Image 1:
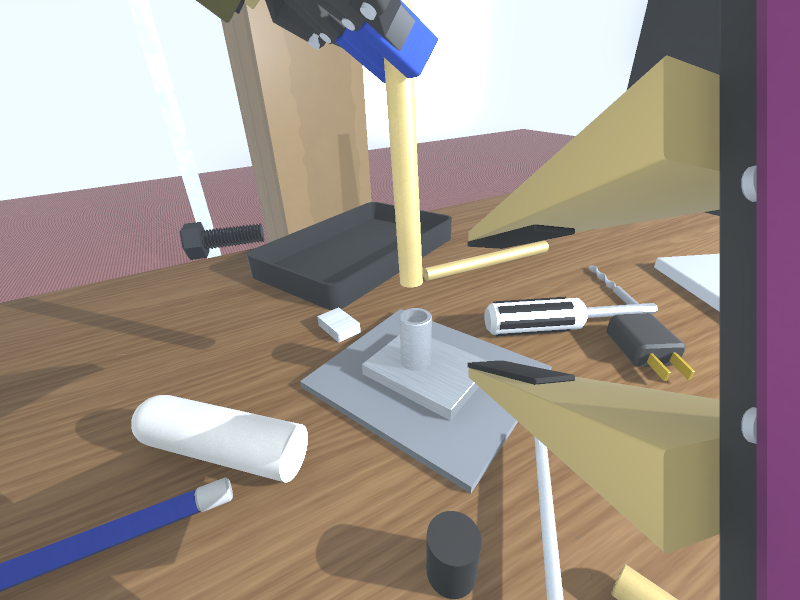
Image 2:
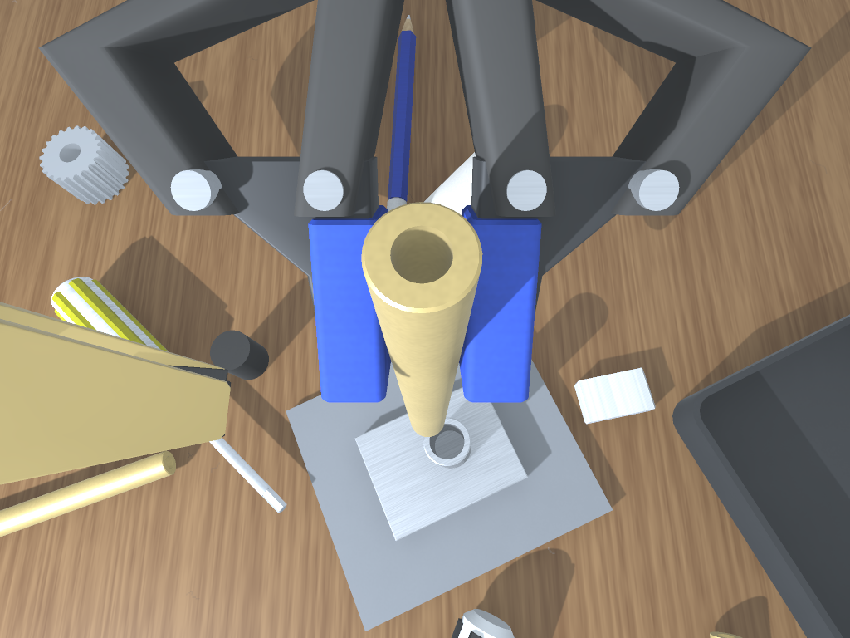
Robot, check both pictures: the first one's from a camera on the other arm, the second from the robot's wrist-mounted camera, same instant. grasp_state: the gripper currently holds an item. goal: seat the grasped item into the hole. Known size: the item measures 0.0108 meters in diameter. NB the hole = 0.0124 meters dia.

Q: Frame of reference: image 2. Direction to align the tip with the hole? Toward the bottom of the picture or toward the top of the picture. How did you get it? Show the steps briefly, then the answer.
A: Tip at (427, 419), hole at (446, 441)
Gap along the axis ≈ 23.4 mm
Pushed straight in, it lands at (433, 427)
Its miss has a component of 14.1 px toward the top of the picture
Scale that way ≈ 2.87 px/mm
Offset = 14.1 / 2.87 = 4.9 mm
Final answer: down
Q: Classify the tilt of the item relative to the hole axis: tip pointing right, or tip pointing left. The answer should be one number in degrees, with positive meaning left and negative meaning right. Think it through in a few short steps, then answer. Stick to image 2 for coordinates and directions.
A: Tip at (427, 419)
50 mm back along its center line: (426, 393)
If it were straight, that would be at (408, 393)
The difference has a component of 17.9 px right
At about 4.45 px/mm, that's 17.9 / 4.45 = 4.0 mm
Its top leans asin(4.0 / 50) = 5° that way, so its tip points left
Final answer: +5
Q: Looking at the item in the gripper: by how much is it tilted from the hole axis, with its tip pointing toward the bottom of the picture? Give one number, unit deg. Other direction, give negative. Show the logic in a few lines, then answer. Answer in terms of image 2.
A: Tip at (427, 419)
50 mm back along its center line: (426, 393)
If it were straight, that would be at (408, 393)
The difference has a component of 0.3 px toward the top of the picture
At about 4.46 px/mm, that's 0.3 / 4.46 = 0.1 mm
Its top leans asin(0.1 / 50) = 0° that way
Final answer: 0
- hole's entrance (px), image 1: (415, 316)
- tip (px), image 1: (411, 282)
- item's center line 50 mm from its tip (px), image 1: (405, 173)
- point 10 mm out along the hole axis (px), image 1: (415, 299)
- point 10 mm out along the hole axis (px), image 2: (445, 438)
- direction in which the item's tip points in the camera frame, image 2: [0.01, 0.30, 0.95]
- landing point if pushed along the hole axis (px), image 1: (412, 323)
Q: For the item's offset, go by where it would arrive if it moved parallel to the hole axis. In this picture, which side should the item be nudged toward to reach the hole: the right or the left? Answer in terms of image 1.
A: It should be nudged toward the right.
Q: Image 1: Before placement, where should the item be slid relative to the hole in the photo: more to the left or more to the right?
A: It should be slid more to the right.
